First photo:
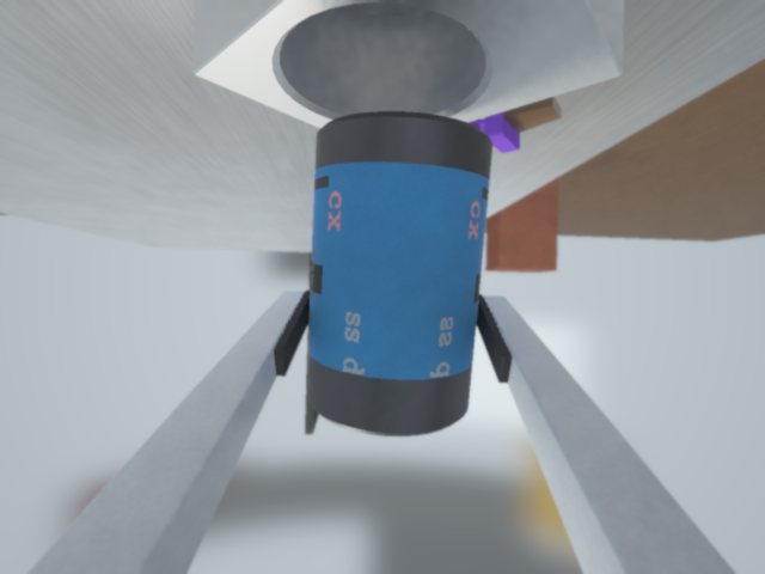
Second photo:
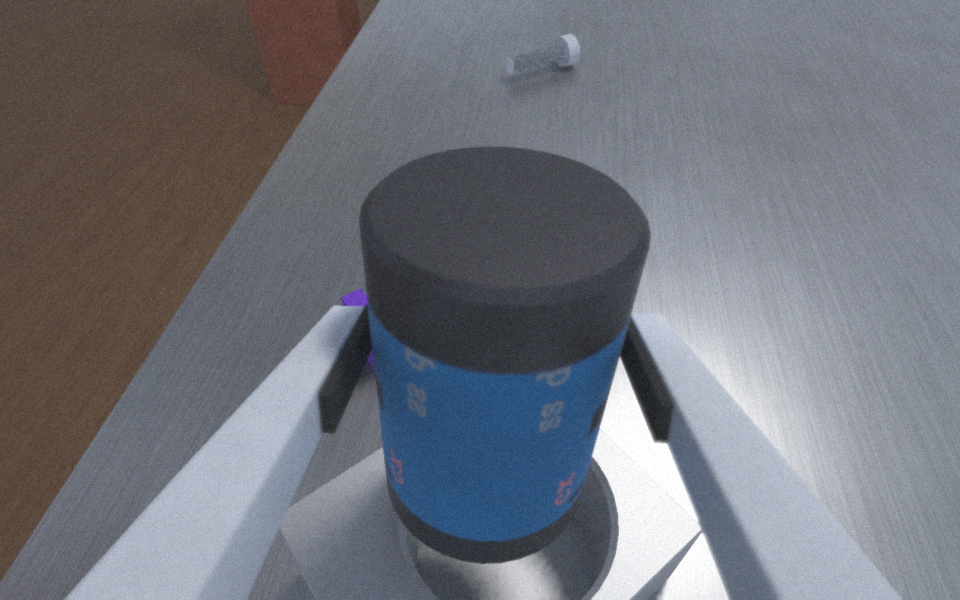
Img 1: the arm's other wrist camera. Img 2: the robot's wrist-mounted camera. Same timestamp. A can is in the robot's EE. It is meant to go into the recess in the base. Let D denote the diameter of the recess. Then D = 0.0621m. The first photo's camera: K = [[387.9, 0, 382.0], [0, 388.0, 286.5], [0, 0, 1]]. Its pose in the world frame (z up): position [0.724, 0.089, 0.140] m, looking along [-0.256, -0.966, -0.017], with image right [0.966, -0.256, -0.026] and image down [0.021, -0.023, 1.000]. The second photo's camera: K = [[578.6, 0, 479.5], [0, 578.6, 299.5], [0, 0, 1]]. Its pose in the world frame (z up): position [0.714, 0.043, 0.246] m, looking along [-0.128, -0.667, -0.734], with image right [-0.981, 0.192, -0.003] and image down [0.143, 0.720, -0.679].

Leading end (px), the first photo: (404, 138)
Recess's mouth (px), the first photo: (382, 82)
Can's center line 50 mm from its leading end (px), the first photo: (394, 292)
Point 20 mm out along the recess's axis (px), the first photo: (380, 146)
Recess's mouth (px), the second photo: (507, 510)
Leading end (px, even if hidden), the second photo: (484, 471)
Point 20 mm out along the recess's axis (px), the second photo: (510, 480)
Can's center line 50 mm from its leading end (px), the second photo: (494, 346)
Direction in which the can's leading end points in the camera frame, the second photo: [-0.04, 0.77, 0.64]
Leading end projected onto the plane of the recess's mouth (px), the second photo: (484, 495)
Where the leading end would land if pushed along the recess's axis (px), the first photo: (405, 90)

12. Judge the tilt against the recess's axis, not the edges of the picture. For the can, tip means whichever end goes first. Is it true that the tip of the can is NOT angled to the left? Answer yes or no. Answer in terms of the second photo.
no

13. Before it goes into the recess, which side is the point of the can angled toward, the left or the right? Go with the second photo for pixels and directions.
It's angled toward the left.

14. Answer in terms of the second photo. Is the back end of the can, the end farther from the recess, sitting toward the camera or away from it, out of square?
Away from it

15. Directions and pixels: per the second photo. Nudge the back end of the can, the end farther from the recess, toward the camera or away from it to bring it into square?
Toward the camera

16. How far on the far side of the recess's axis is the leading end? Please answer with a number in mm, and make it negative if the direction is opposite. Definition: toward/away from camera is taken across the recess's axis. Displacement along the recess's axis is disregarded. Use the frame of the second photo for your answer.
4.4
